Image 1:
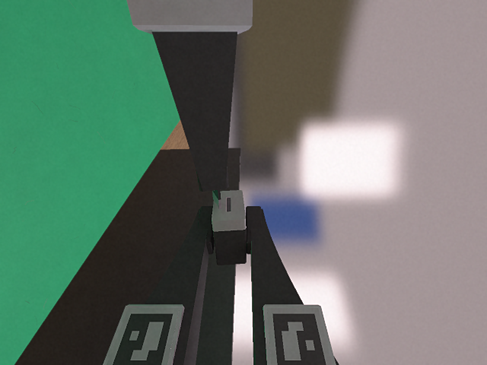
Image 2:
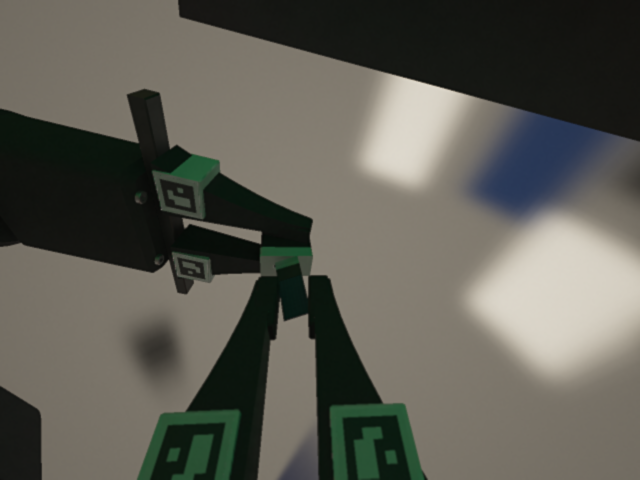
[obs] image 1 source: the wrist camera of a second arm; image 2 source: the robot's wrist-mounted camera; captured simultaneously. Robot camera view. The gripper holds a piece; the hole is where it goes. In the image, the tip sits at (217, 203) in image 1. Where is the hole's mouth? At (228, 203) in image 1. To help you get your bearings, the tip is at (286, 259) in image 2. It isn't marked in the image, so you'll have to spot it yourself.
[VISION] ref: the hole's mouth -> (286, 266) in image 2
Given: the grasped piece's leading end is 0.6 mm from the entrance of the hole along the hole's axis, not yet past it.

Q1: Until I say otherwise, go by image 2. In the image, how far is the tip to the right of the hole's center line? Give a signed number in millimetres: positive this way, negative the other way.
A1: 0.2
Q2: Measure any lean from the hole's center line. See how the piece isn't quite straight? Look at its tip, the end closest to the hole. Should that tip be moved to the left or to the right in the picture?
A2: Right
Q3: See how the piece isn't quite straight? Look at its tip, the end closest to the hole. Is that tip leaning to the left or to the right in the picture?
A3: Left
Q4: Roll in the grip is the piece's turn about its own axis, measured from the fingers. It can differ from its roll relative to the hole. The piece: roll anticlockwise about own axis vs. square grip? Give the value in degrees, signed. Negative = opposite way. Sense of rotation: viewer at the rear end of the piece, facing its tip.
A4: 12
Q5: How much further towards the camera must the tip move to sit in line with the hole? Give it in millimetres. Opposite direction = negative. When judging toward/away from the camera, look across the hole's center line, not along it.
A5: -4.7
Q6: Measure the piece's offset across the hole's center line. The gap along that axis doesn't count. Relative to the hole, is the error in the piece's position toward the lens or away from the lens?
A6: Toward the lens
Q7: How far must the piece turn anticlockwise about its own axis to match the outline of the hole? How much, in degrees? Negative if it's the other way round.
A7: -19
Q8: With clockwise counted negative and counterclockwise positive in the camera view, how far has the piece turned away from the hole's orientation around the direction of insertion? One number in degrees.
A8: +19°
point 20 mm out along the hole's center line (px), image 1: (225, 158)
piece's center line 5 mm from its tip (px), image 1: (216, 192)
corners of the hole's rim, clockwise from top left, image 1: (226, 197), (230, 197), (230, 211), (226, 211)
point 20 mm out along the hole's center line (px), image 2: (288, 307)
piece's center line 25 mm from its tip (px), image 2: (296, 313)
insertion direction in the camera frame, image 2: [-0.13, -0.66, 0.74]
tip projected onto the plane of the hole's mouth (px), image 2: (286, 258)
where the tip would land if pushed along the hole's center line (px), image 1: (217, 204)
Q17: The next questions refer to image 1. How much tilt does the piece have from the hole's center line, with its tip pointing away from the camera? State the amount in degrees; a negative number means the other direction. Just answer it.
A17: -6
